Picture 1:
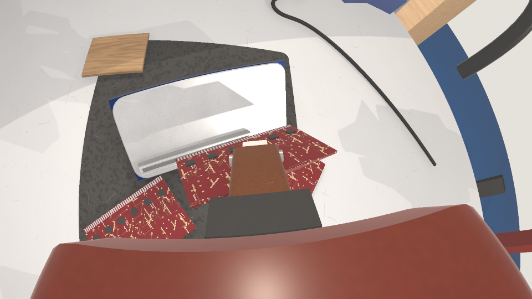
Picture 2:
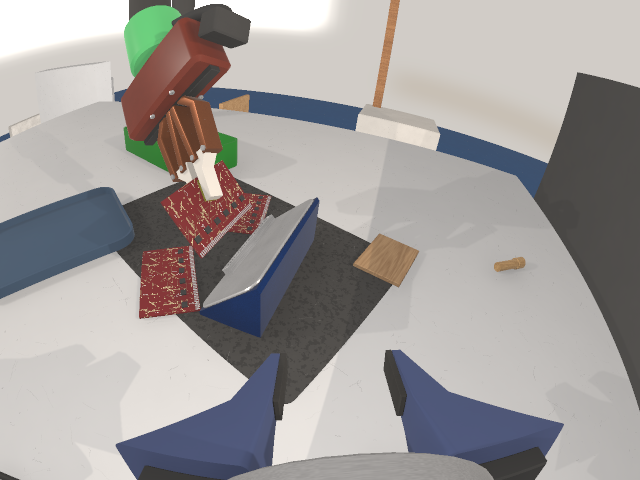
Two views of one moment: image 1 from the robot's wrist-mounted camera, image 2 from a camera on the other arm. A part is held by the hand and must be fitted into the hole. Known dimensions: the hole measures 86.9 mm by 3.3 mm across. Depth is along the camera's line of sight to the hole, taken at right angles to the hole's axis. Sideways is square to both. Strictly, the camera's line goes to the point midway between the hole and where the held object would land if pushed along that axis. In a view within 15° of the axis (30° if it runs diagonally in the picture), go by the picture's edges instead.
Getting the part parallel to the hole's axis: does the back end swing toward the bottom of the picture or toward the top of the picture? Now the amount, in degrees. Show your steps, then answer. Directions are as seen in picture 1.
Leading end at (236, 141)
10 mm back along its center line: (242, 146)
If it were straight, that would be at (242, 147)
The difference has a component of 1.0 px toward the top of the picture
At about 1.36 px/mm, that's 1.0 / 1.36 = 0.7 mm
Its back end leans asin(0.7 / 10) = 4° that way, so its leading end points toward the bottom of the picture
Answer: down, 4°
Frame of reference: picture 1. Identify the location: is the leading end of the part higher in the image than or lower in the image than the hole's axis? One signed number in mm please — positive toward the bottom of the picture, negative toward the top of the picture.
-14.8
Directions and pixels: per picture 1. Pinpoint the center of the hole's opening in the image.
(196, 153)
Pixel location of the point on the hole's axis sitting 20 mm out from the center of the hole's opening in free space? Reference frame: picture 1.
(203, 167)
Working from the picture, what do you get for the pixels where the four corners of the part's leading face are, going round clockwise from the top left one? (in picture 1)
(178, 158), (287, 124), (287, 126), (178, 160)
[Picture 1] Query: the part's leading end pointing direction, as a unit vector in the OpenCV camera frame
[-0.47, -0.38, 0.80]
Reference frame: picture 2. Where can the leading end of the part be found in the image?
(229, 229)
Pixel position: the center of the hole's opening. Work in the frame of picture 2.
(249, 238)
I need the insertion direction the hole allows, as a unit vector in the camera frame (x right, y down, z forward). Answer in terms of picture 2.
[0.57, 0.77, 0.29]
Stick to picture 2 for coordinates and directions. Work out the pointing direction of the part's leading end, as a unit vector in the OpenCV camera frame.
[0.51, 0.79, 0.33]
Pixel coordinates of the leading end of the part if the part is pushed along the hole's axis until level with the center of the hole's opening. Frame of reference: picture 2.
(245, 249)
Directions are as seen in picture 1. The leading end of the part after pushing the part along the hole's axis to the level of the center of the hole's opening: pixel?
(225, 129)
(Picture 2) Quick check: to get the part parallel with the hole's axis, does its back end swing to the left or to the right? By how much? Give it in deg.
left, 3°
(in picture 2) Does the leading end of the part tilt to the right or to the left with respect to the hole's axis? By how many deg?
left, 3°
